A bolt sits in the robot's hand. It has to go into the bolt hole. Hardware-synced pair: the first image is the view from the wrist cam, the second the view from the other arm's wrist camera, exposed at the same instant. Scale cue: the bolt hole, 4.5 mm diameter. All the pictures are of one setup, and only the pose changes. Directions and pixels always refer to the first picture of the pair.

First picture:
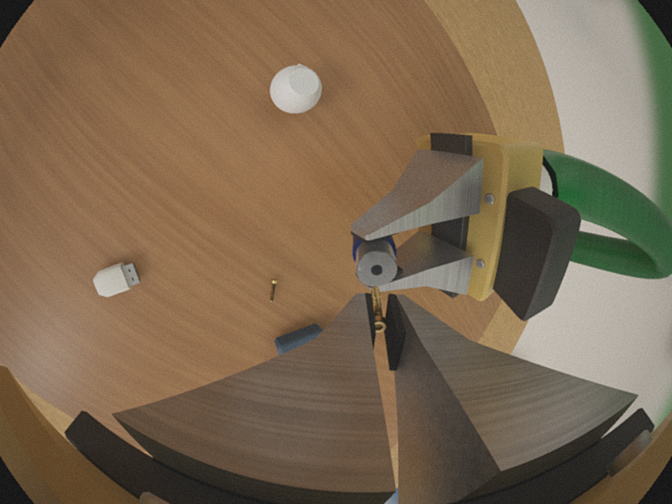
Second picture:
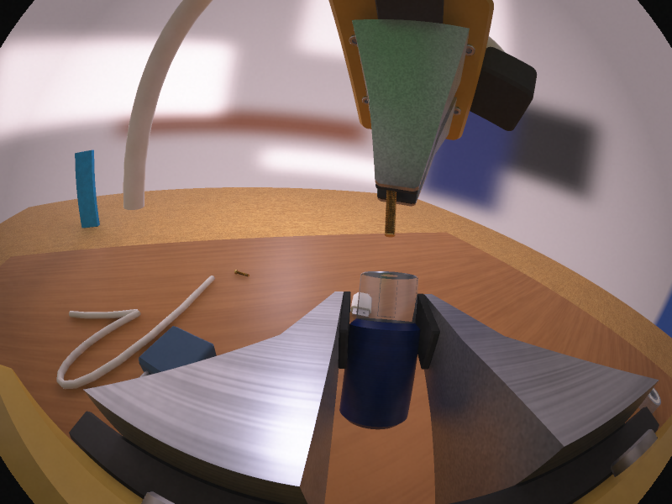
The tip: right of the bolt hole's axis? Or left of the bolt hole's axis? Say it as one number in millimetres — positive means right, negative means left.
-1.4

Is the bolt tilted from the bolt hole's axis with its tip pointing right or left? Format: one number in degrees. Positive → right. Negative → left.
0

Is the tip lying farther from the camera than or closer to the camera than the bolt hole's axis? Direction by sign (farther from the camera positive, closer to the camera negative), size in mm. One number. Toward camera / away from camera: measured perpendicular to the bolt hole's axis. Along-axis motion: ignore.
0.4

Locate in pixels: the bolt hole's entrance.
(376, 270)

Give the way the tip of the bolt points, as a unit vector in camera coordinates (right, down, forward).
[0.08, -0.46, 0.89]

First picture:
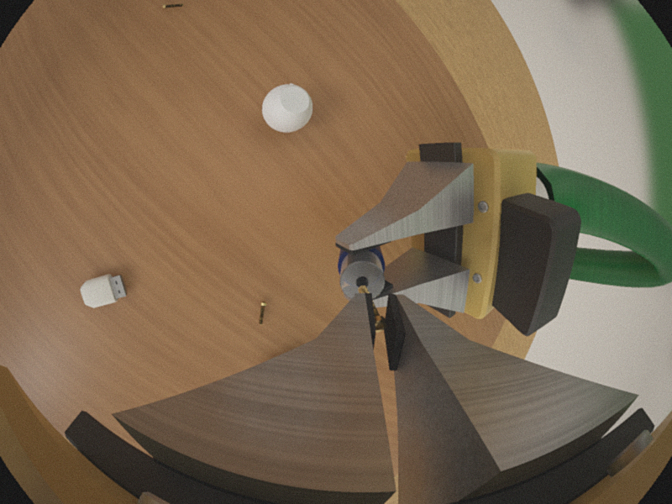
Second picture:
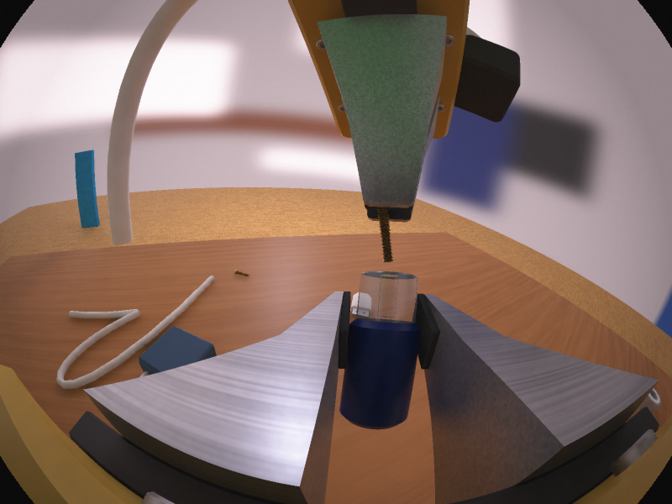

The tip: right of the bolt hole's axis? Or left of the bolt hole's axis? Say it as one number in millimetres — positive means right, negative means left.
-0.1

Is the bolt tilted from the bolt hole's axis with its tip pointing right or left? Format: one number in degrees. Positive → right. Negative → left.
-14

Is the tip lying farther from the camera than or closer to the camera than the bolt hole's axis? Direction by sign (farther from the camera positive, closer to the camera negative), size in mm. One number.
0.5

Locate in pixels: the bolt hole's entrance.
(362, 282)

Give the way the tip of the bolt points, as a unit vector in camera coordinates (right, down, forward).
[-0.18, -0.47, 0.86]

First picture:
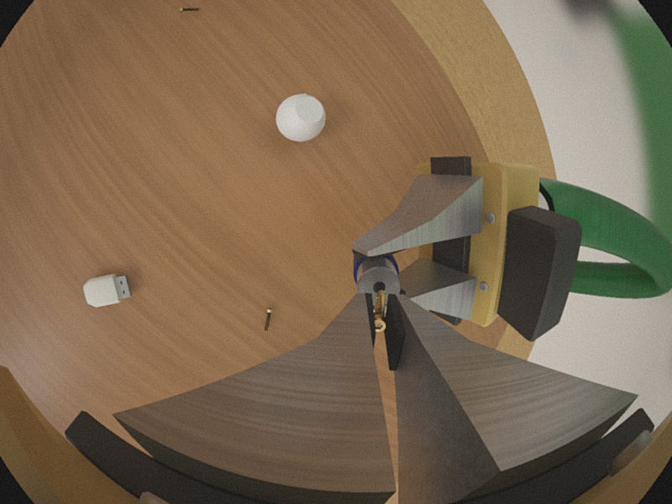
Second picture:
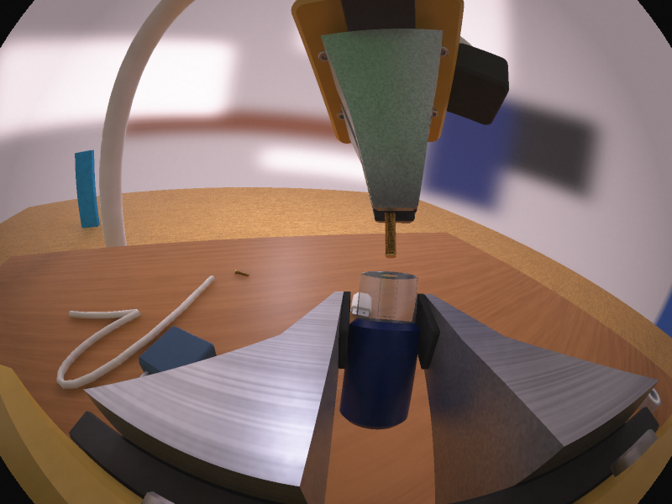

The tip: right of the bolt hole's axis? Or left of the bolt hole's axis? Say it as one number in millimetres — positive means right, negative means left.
0.2

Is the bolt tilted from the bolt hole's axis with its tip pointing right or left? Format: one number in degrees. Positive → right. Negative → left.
9

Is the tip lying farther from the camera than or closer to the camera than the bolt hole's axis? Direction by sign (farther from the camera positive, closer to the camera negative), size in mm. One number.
0.1

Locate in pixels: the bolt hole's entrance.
(379, 287)

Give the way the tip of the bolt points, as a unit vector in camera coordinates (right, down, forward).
[0.22, -0.34, 0.92]

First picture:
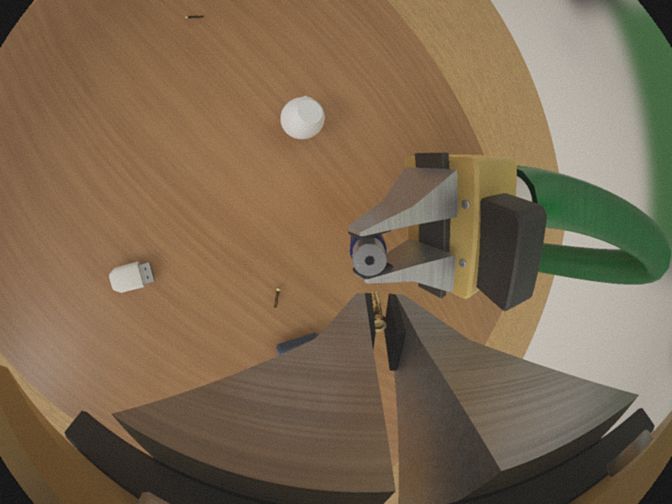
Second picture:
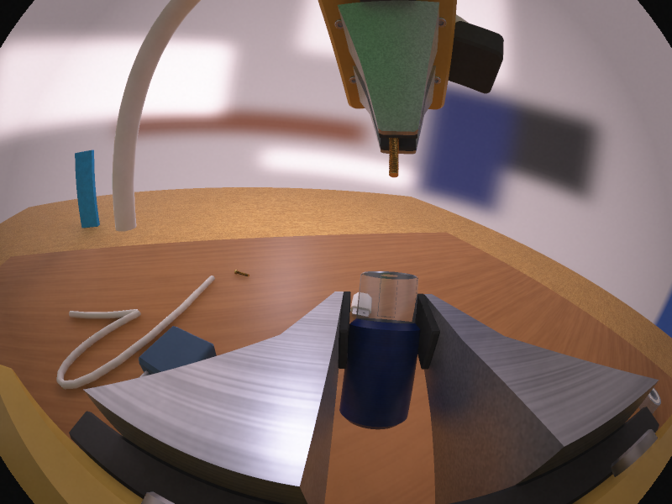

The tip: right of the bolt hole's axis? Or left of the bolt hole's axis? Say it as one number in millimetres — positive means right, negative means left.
0.0

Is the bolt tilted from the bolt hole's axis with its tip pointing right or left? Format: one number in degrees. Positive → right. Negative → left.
0

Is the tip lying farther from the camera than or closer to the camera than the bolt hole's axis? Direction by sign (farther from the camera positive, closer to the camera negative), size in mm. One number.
0.0

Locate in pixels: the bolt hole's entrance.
(369, 260)

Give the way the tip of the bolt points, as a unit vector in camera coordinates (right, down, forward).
[0.07, -0.34, 0.94]
